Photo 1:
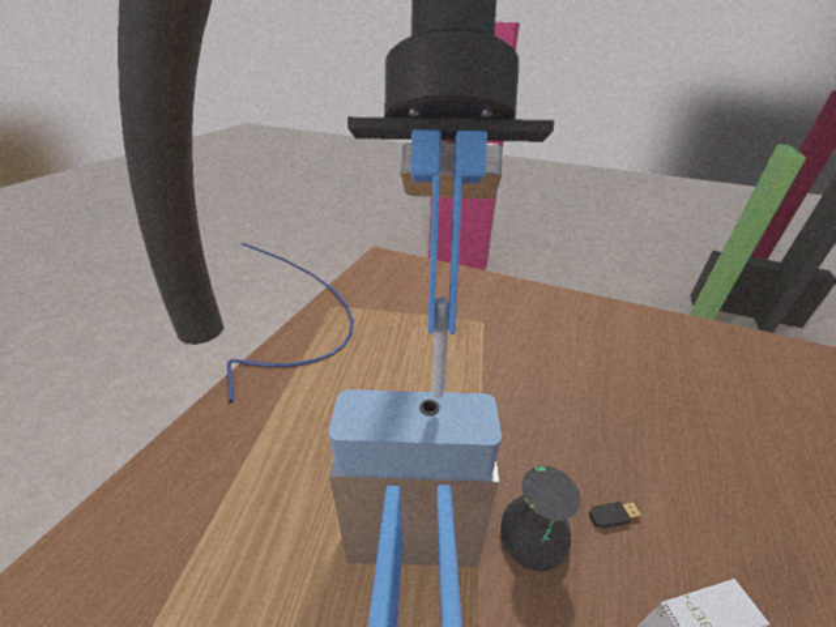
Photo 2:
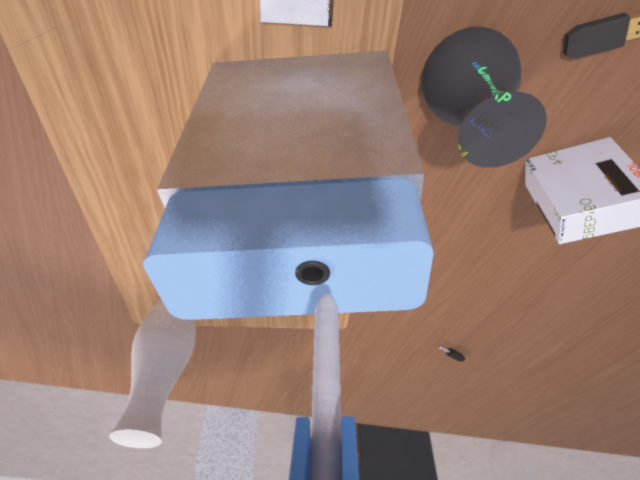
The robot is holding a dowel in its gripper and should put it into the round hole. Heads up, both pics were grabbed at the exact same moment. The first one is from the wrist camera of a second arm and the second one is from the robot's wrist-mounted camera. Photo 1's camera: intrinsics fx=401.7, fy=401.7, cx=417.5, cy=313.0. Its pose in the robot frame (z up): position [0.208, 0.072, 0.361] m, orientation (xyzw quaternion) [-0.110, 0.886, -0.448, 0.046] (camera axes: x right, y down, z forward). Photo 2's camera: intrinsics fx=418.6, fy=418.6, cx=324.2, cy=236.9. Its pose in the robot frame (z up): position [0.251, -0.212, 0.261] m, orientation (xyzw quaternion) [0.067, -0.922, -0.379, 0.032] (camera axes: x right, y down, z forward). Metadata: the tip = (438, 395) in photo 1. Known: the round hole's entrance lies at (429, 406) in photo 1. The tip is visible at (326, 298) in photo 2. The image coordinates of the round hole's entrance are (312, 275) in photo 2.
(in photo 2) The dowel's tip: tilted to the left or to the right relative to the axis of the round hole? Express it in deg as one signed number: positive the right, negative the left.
1
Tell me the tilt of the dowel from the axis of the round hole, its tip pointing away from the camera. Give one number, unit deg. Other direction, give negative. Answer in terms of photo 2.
6
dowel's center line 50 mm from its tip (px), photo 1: (441, 327)
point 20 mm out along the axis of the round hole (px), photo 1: (430, 384)
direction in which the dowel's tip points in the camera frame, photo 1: [-0.01, 0.86, 0.51]
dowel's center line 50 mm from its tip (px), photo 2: (326, 446)
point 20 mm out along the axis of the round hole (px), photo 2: (311, 321)
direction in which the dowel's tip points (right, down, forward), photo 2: [0.01, -0.63, 0.78]
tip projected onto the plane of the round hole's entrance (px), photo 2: (326, 274)
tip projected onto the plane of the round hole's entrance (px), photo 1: (437, 406)
